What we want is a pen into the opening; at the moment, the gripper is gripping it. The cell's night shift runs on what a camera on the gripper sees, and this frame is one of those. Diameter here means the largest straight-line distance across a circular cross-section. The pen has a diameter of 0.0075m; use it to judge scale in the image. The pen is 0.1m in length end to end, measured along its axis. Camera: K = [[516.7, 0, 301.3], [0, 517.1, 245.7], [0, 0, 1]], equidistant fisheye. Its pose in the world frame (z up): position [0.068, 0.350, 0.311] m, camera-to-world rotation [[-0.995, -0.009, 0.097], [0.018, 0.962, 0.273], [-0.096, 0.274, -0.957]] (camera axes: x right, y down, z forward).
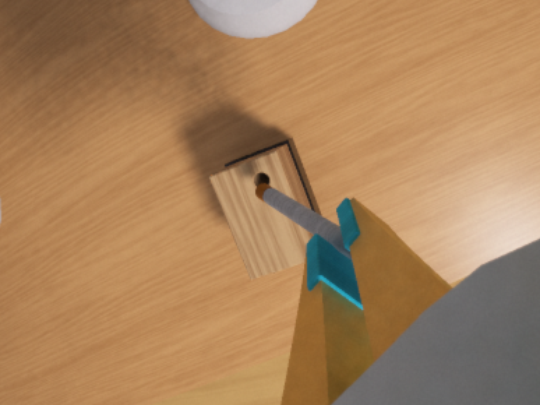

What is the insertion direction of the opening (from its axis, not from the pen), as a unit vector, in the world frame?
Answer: [0.00, 0.00, -1.00]
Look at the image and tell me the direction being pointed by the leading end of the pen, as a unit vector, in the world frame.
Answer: [0.53, -0.10, -0.84]
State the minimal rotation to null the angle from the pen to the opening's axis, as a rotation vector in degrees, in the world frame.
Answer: [6, 32, 0]
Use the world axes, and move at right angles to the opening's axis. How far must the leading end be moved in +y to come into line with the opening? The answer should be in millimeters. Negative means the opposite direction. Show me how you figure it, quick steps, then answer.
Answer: Move right ≈ -3.5 mm, along [-1.00, 0.02, 0.00]
Move down in the image ≈ -1.9 mm, along [0.02, 1.00, 0.00]
y: -3.5 × 0.02 + -1.9 × 1.0 = -2.0 mm
=> -2.0
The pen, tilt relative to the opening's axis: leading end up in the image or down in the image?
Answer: up
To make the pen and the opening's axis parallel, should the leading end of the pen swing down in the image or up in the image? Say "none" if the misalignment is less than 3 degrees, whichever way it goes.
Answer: down
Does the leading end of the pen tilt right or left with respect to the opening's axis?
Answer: left
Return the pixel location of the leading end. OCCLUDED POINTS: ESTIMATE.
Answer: [262, 190]
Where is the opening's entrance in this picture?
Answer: [261, 180]
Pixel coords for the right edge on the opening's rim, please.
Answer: [269, 180]
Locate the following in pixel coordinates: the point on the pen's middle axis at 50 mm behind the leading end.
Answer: [313, 222]
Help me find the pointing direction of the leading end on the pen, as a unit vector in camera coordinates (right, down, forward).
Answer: [-0.45, -0.33, 0.83]
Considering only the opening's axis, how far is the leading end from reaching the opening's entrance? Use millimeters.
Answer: Hard to tell when looking along the axis: about 0 to 22 mm. A look from the side would help.
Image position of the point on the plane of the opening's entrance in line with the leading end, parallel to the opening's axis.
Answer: [268, 184]
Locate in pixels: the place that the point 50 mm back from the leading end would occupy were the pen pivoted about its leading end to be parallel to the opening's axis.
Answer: [238, 214]
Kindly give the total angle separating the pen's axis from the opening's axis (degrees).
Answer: 33 degrees
